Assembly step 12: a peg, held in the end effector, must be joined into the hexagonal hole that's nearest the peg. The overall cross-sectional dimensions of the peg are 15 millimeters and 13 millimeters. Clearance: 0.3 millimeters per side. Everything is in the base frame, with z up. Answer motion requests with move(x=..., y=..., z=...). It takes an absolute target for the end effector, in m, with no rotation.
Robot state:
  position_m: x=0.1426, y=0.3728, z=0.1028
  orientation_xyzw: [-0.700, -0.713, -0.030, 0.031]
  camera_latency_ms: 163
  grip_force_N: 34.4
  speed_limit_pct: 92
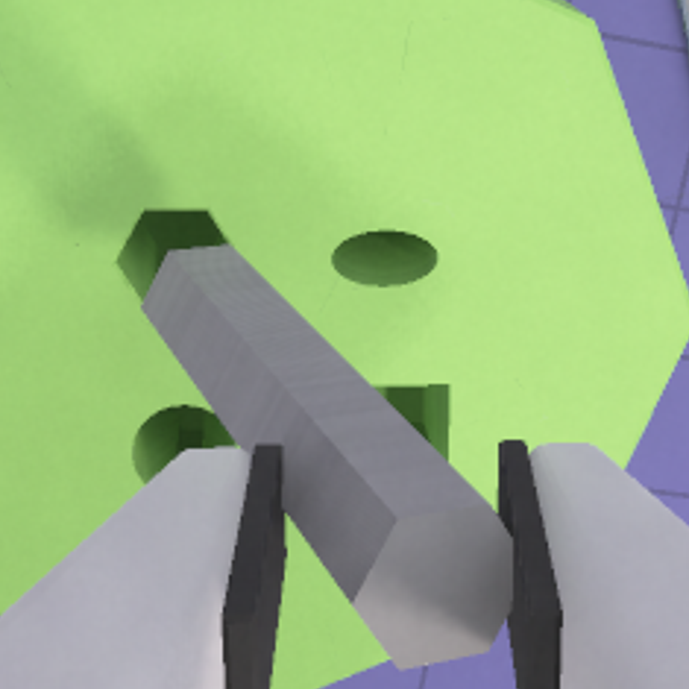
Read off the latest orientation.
[-0.700, -0.713, -0.030, 0.031]
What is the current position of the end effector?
x=0.1426, y=0.3728, z=0.1028
